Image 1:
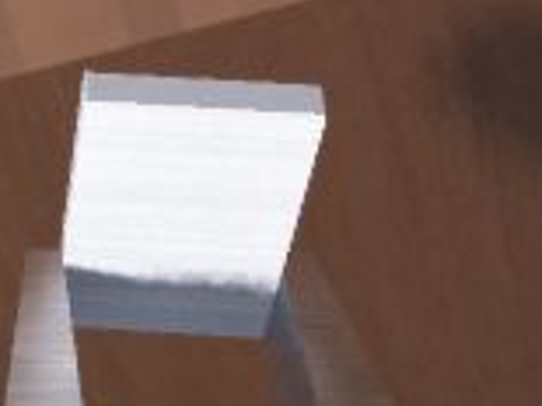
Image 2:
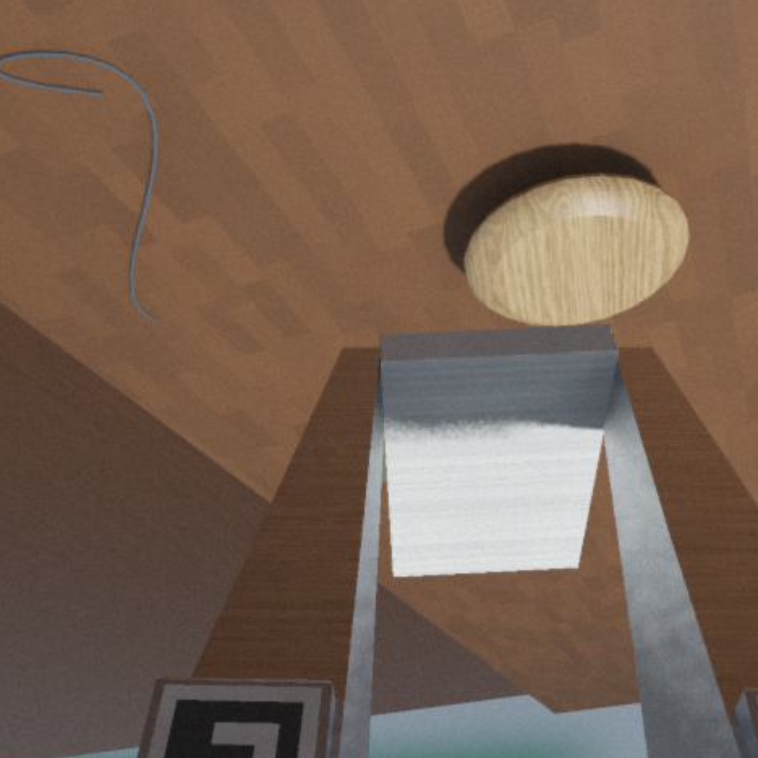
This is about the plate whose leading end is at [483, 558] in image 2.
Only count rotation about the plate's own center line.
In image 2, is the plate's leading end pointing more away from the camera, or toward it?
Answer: Away
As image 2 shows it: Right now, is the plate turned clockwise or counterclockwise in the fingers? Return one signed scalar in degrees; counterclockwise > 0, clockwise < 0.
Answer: 4
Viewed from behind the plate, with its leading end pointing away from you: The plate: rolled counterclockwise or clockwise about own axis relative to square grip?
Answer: Counterclockwise
